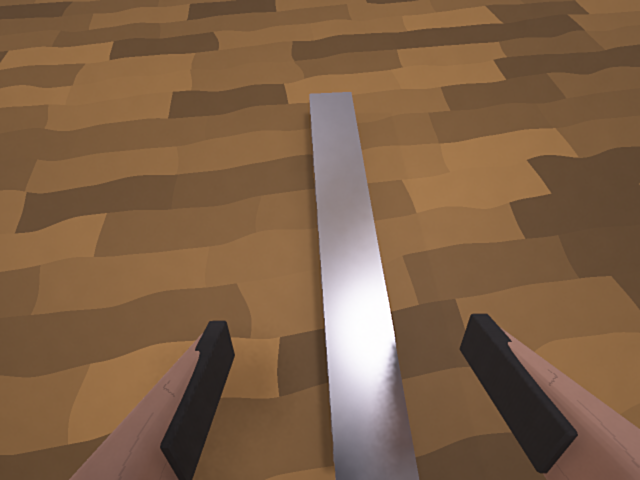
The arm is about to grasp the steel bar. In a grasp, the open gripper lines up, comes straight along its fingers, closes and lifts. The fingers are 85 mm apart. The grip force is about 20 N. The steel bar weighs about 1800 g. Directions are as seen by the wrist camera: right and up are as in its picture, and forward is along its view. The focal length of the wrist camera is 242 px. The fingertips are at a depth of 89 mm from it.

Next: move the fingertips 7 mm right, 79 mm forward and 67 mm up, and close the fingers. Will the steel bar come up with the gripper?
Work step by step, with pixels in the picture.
Open fingertips: [283, 194] and [406, 191]
Their height above the table: 31 mm
Way in: clear.
Between the pads: nothing. They close 4 mm to the side of it.
Answer: No.
